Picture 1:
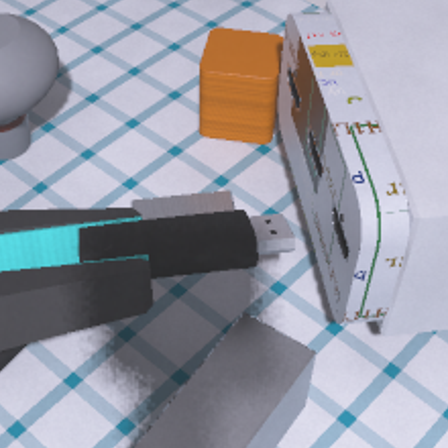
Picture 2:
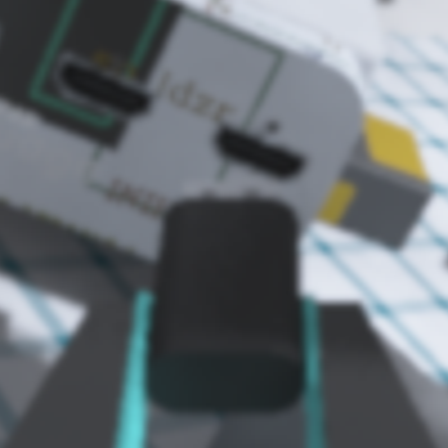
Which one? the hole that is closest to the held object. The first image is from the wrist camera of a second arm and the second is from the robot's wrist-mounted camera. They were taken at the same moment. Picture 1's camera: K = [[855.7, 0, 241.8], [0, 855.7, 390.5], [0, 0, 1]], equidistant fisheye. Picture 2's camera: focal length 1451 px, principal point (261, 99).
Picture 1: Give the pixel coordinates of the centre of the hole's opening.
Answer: (340, 233)
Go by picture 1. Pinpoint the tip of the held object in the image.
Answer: (289, 233)
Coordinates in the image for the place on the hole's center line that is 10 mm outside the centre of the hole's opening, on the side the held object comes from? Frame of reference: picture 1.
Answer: (297, 237)
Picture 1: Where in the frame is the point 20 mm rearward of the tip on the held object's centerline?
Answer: (203, 242)
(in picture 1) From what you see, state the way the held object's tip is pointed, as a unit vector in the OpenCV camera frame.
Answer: [0.99, -0.12, 0.12]
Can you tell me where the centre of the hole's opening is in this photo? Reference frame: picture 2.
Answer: (258, 154)
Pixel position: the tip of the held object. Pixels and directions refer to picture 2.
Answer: (231, 193)
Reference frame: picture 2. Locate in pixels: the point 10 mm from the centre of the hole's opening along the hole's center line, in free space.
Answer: (258, 185)
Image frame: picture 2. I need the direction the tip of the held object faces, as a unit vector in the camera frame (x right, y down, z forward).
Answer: [0.00, -0.42, 0.91]
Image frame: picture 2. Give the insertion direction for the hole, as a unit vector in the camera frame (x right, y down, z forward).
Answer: [0.00, -0.42, 0.91]
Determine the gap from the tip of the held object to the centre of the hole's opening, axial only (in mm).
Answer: 11.0 mm
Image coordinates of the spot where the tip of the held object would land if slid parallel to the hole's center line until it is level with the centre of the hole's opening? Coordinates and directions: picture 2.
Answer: (233, 159)
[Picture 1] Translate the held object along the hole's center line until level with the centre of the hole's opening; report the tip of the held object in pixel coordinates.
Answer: (335, 229)
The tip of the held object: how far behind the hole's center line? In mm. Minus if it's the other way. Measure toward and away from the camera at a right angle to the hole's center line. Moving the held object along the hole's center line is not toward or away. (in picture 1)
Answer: 4.0
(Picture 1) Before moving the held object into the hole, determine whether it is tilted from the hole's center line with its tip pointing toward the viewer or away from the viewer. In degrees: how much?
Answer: 0.0°
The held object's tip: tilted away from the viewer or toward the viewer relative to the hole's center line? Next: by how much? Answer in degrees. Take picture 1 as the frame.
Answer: 0.0°
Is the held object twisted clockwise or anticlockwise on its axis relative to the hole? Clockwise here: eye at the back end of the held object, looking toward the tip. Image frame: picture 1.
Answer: anticlockwise
